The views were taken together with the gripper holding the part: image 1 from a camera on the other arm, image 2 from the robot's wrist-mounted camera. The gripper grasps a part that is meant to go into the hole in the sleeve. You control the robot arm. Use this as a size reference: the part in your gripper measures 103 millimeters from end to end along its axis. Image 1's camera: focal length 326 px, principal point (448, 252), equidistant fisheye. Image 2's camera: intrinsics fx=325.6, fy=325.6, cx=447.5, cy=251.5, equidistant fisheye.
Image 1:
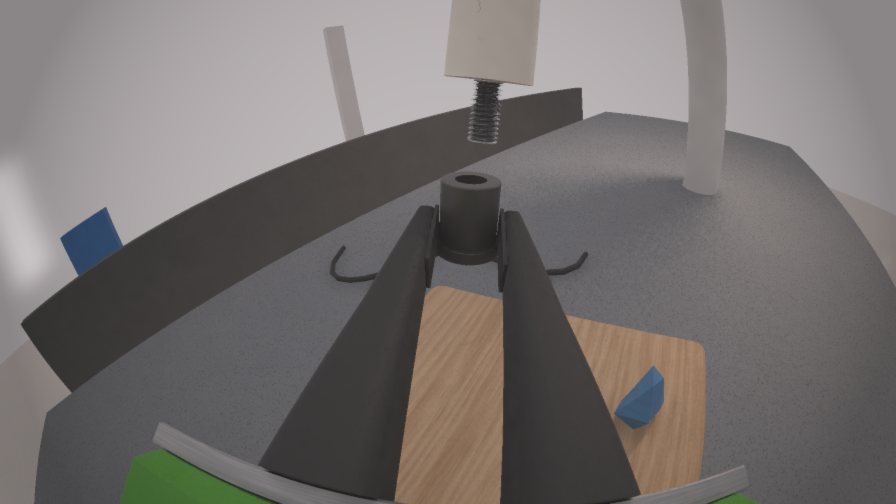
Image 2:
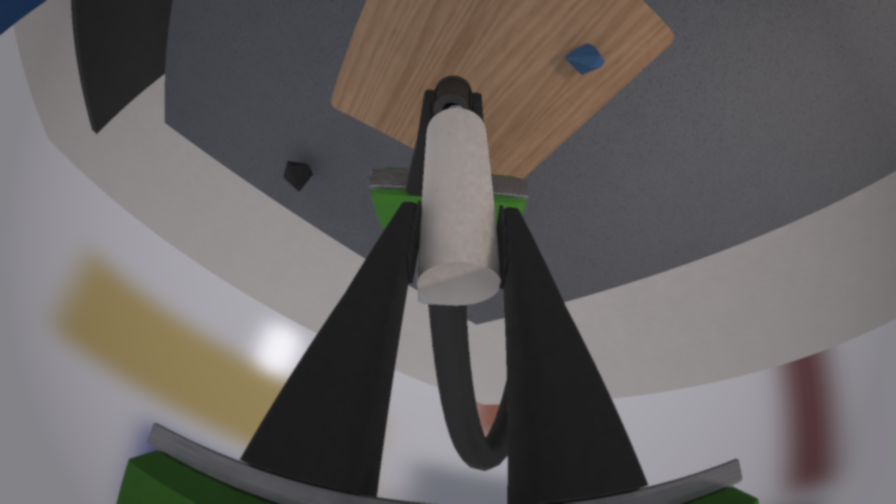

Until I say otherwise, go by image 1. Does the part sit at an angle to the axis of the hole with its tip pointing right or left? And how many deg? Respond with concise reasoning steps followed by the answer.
Tip at (482, 141)
30 mm back along its center line: (491, 51)
If it were straight, that would be at (486, 50)
The difference has a component of 5.2 px right
At about 3.24 px/mm, that's 5.2 / 3.24 = 1.6 mm
Its rear end leans asin(1.6 / 30) = 3° that way, so its tip points left
So: 3 degrees left
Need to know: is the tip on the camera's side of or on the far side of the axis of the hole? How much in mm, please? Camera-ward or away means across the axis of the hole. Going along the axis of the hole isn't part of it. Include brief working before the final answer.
Image 1: tip at (482, 141), hole at (471, 179)
Image 2: tip at (456, 113), hole at (451, 110)
Let g be the gap along the axis, d the offset away from image 1's camera, and s the offset to the right in image 1
s ≈ 2.8 mm
In image 1 it looks 12.7 mm out along the axis: 0.96 g + 0.29 d = 12.7
In image 2 it looks 1.2 mm out along the axis: 0.48 g - 0.88 d - 0.04 s = 1.2
Solving: g = 11.7 mm, d = 4.9 mm
So: 4.9 mm to the far side
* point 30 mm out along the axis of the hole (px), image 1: (475, 86)
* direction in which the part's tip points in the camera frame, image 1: [-0.08, 0.87, 0.49]
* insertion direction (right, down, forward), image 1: [-0.03, 0.87, 0.49]
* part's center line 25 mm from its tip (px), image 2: (456, 138)
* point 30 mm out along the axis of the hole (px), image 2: (447, 139)
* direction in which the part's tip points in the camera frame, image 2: [0.01, -0.80, 0.60]
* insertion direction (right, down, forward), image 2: [0.06, -0.80, 0.60]
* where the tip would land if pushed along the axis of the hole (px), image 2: (456, 103)
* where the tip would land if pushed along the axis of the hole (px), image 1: (479, 175)
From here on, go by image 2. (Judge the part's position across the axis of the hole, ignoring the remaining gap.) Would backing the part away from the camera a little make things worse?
No
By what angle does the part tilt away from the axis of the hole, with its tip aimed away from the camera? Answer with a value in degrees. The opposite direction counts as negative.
0
